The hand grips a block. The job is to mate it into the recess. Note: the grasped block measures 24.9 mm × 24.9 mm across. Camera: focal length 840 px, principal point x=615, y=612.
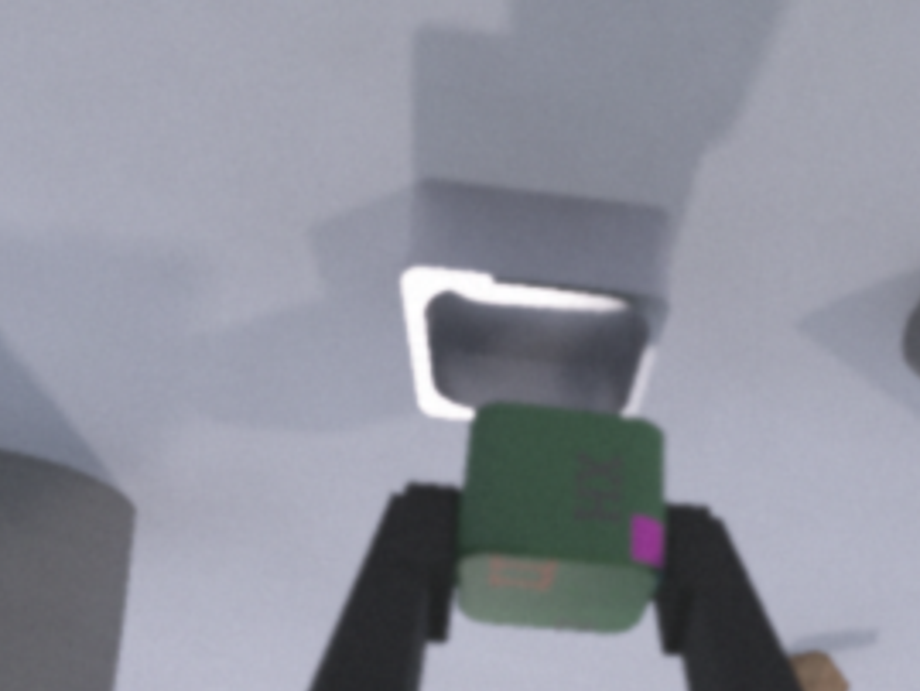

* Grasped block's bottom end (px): x=563, y=458
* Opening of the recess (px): x=533, y=361
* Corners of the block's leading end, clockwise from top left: x=476, y=397, x=665, y=419, x=633, y=507, x=476, y=490
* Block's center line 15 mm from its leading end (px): x=556, y=558
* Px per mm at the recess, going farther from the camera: 4.3
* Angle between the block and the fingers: 30.2°
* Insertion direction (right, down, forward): [0.01, -0.95, 0.30]
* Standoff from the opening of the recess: 12.8 mm
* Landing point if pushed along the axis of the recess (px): x=566, y=376

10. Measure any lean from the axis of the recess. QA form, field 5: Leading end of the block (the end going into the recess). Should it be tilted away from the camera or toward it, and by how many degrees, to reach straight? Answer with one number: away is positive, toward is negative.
-3.5°

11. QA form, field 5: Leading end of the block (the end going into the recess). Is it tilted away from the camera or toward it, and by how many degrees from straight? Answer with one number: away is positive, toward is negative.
3.5°

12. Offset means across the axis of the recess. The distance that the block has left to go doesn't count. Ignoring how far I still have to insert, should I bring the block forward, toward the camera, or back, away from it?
I should bring it forward.

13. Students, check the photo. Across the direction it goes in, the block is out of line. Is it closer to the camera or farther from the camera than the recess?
Farther
